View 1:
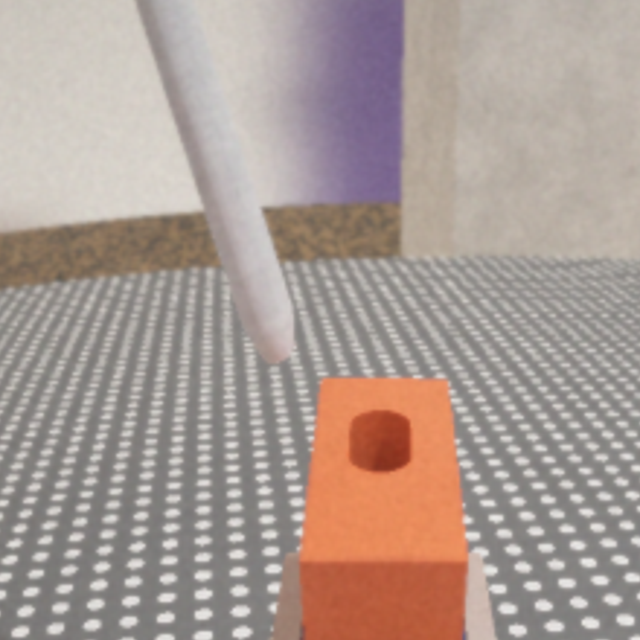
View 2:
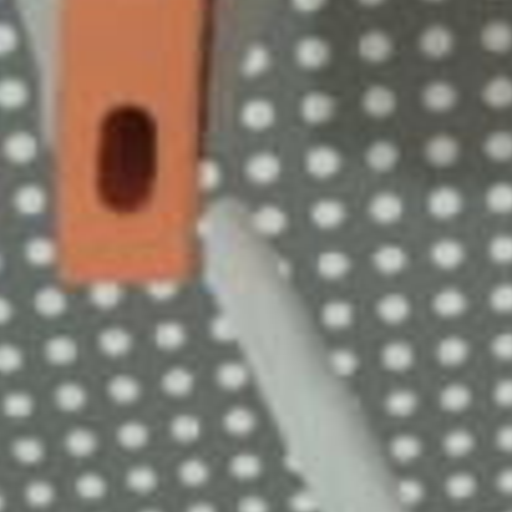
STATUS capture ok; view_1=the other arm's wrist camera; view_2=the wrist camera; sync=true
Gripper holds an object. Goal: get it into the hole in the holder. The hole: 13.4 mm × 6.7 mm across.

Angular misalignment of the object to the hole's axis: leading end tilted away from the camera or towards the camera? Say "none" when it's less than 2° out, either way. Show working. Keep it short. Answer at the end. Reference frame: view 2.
Leading end at x=217, y=225
50 mm back along its center line: x=354, y=488
If it were straight, that would be at x=198, y=406
The difference has a component of 68.6 px away from the camera
At about 10.62 px/mm, that's 68.6 / 10.62 = 6.5 mm
Its rear end leans asin(6.5 / 50) = 7° that way, so its leading end points towards the camera
=> Towards

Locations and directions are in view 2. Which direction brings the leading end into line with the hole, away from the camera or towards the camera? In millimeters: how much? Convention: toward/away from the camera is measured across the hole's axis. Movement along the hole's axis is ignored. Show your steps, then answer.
View 2: leading end at x=217, y=225, hole at x=126, y=159
View 1: leading end at x=281, y=354, hole at x=380, y=439
Let g be the gap along the axis, d the offset away from view 2's camera, and s the offset to the right in view 2
s ≈ 11.5 mm
In view 2 it looks 4.3 mm out along the axis: 0.28 g + 0.96 d - 0.1 s = 4.3
In view 1 it looks 9.4 mm out along the axis: 0.86 g + 0.5 d + 0.09 s = 9.4
Solving: g = 7.7 mm, d = 3.4 mm
=> Towards, 3.4 mm

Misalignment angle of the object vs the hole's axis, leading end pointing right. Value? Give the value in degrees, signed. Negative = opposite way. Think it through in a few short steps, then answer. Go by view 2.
Leading end at x=217, y=225
50 mm back along its center line: x=354, y=488
If it were straight, that would be at x=198, y=406
The difference has a component of 174.2 px right
At about 11.6 px/mm, that's 174.2 / 11.6 = 15.0 mm
Its rear end leans asin(15.0 / 50) = 17° that way, so its leading end points left
=> -17
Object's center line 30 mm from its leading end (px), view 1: x=195, y=93
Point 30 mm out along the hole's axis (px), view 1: x=381, y=168
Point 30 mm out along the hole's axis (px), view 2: x=100, y=241
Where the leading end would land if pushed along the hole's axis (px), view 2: x=220, y=204
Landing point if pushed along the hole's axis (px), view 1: x=284, y=416

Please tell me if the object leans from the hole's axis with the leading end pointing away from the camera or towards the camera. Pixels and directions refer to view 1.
Towards

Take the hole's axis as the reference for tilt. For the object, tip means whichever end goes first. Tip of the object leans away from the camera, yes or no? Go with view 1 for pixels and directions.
No
